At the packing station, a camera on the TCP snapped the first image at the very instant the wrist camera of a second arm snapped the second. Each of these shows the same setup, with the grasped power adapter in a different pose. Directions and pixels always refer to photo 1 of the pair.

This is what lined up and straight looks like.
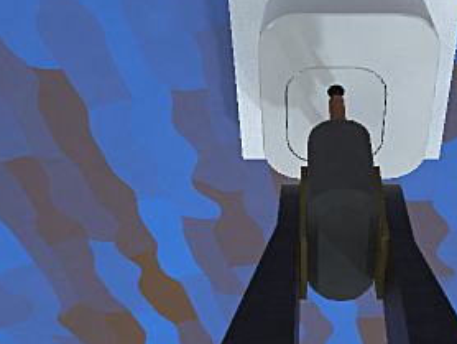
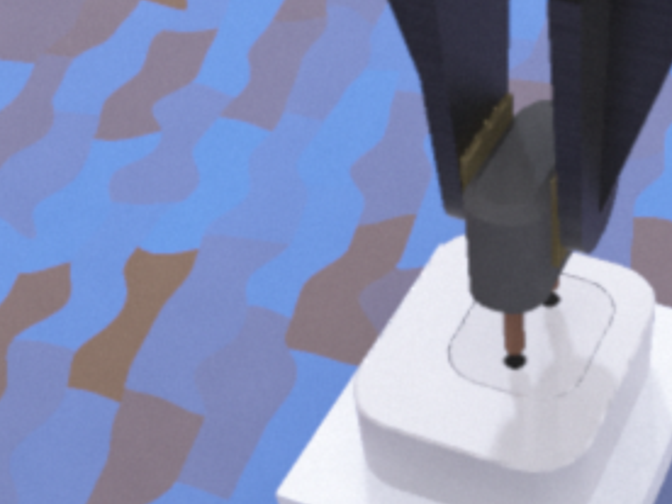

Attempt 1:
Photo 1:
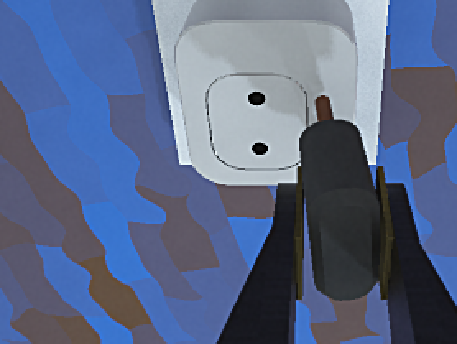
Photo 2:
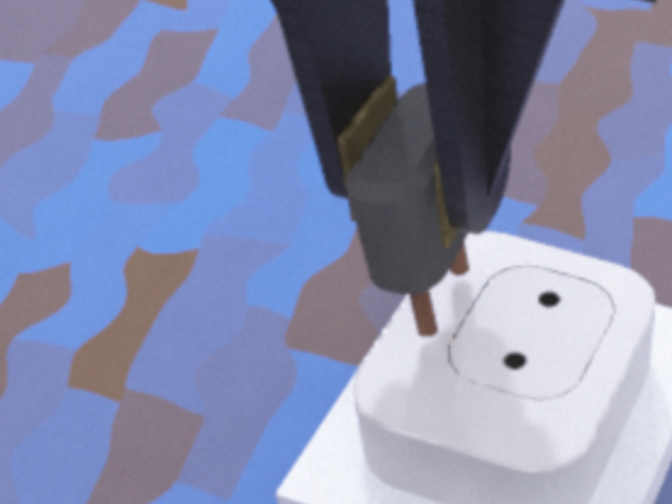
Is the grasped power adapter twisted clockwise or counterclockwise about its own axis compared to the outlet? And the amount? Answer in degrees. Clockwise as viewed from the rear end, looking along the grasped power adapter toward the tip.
Counterclockwise, 4.0°
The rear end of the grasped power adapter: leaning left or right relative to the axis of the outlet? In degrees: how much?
Right, 5.8°
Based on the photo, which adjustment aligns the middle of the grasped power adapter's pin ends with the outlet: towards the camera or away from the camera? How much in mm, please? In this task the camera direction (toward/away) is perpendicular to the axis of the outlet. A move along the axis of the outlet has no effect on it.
Away, 3 mm
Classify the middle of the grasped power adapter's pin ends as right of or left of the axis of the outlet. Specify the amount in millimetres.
Right, 19 mm
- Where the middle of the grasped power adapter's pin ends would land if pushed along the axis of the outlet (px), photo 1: (324, 121)

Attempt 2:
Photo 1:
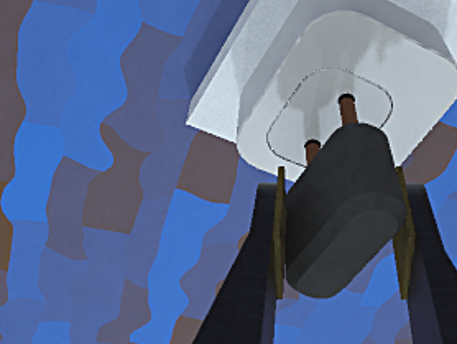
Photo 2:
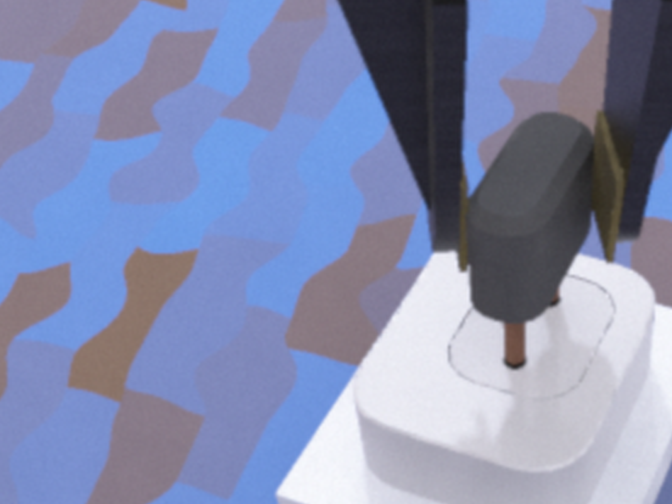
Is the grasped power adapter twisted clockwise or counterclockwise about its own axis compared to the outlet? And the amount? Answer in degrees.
0.0°
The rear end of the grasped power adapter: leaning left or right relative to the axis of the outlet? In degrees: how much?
Left, 0.3°
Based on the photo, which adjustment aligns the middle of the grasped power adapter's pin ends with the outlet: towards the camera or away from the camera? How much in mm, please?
0 mm
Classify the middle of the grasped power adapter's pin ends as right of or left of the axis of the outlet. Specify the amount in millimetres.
0 mm
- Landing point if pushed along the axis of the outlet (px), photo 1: (328, 124)

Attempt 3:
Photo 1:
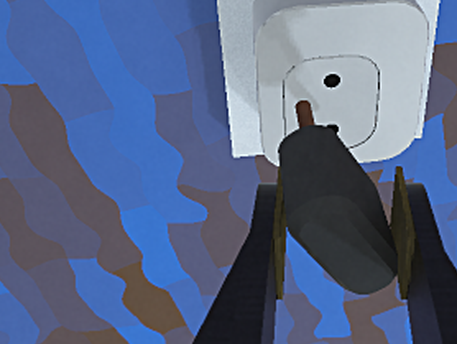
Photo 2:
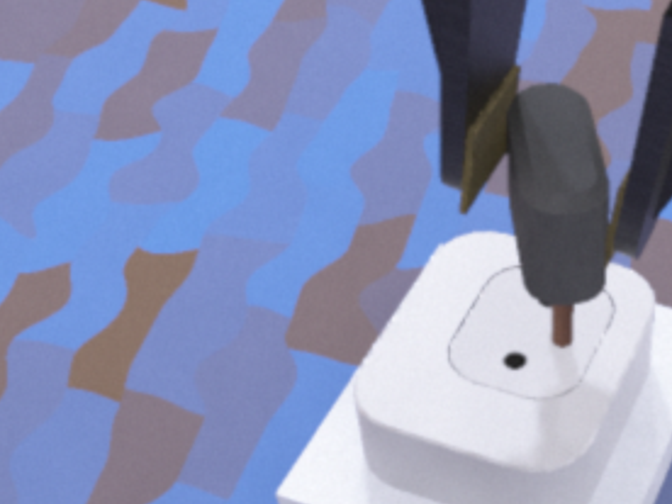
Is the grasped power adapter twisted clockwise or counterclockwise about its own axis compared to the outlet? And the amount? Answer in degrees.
Counterclockwise, 29.5°
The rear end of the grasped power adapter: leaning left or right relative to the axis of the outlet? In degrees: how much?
0.0°
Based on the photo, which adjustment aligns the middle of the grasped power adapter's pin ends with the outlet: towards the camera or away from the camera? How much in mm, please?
Away, 1 mm
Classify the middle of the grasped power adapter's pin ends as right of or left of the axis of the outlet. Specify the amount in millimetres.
Left, 5 mm
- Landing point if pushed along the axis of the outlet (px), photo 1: (314, 107)

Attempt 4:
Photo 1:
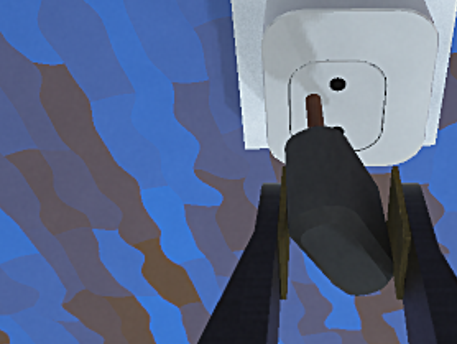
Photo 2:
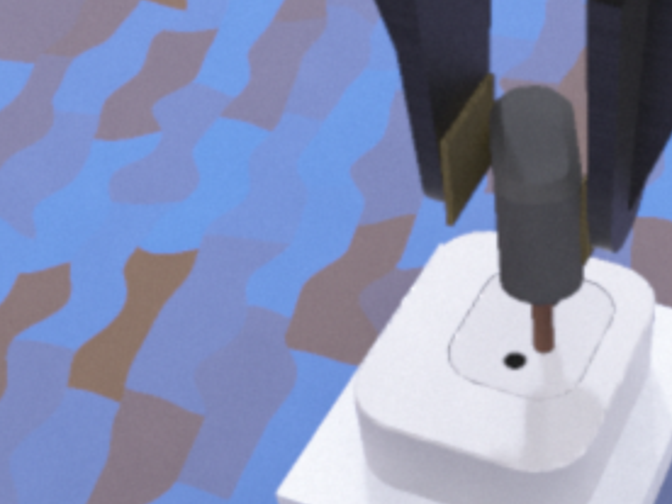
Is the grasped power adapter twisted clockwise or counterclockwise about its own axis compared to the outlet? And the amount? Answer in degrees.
Counterclockwise, 25.2°
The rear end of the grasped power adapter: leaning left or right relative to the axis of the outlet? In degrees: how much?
Right, 2.8°
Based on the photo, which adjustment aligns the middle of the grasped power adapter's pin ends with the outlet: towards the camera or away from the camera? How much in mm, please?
Away, 4 mm
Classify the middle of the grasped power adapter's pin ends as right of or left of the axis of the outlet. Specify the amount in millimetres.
Left, 3 mm
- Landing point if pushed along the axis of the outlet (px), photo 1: (325, 99)

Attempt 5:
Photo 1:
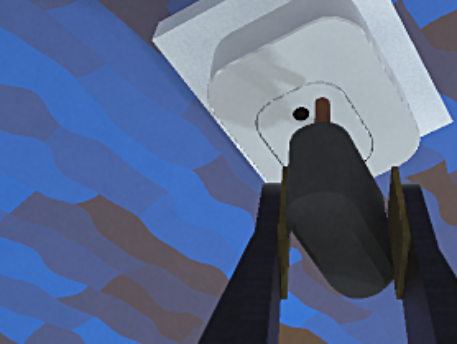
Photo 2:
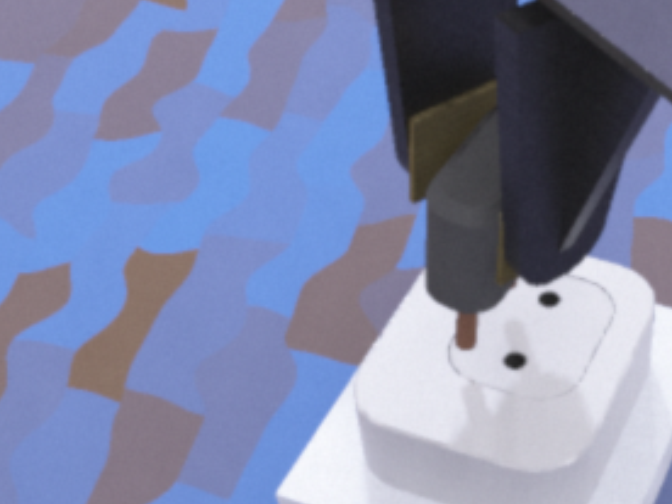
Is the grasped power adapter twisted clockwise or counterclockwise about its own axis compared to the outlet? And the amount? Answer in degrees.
Clockwise, 3.1°
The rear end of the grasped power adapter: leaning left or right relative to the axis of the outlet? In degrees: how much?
Left, 5.1°
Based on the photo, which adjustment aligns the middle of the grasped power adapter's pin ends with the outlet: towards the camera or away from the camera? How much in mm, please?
Away, 7 mm
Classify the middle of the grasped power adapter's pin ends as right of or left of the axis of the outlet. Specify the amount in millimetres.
Right, 6 mm
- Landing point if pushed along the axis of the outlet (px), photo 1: (333, 114)
